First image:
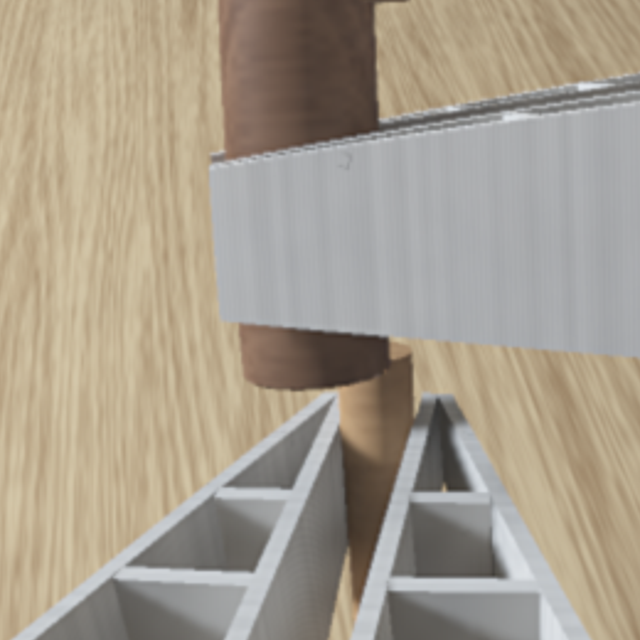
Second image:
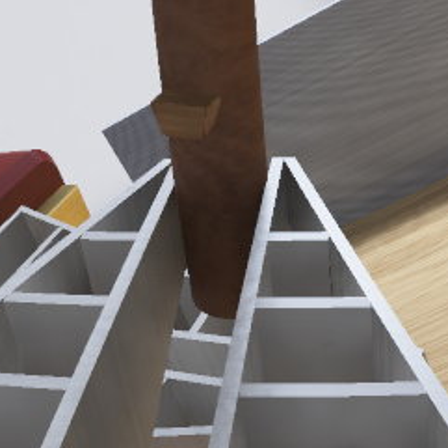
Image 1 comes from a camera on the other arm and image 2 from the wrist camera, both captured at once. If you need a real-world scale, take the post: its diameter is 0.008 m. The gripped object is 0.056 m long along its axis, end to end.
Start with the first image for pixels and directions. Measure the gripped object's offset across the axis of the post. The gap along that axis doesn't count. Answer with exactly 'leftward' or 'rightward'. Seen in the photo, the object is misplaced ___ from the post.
leftward
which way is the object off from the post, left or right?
left
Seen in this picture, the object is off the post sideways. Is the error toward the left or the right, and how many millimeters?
Toward the left, 5.6 mm
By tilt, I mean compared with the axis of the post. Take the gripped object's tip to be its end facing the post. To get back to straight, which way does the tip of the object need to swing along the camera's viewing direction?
Away from the camera
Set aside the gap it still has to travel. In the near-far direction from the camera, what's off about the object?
It's too near the camera.
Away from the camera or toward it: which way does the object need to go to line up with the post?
away
